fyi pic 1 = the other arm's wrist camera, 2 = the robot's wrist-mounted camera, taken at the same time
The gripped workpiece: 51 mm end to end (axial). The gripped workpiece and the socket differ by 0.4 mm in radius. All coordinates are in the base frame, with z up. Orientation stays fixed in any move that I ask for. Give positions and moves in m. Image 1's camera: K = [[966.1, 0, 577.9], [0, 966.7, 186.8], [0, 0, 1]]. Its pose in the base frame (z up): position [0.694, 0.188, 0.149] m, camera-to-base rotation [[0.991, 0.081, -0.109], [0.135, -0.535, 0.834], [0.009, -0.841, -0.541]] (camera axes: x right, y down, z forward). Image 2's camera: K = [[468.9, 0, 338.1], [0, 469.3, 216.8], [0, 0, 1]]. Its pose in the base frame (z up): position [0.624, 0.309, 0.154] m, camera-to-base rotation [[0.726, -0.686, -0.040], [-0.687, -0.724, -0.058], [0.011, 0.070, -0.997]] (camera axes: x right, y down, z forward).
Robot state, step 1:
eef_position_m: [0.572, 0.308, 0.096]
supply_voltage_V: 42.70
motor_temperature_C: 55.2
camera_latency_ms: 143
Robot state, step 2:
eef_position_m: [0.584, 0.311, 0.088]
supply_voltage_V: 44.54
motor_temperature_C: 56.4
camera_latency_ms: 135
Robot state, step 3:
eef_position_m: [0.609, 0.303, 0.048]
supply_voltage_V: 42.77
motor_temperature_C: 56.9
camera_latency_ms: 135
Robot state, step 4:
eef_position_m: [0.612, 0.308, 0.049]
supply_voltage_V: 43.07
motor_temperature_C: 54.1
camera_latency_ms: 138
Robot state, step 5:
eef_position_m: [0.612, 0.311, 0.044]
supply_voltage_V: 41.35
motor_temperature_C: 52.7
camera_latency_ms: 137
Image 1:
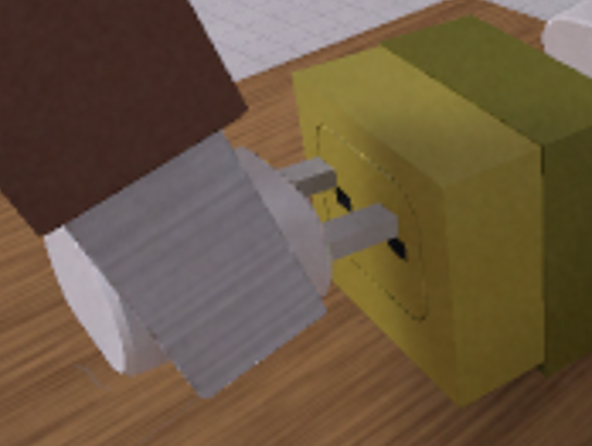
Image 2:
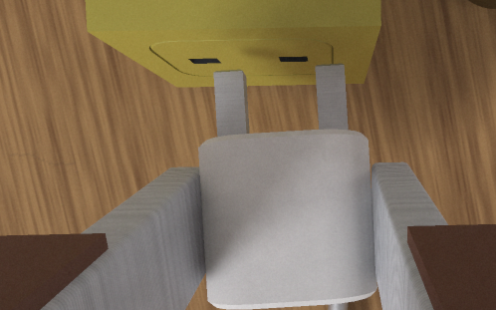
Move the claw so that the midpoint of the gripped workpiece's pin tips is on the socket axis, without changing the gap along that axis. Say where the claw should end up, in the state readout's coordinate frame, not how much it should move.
[0.605, 0.317, 0.030]

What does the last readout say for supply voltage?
41.35 V

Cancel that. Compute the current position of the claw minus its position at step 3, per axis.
[0.003, 0.008, -0.004]
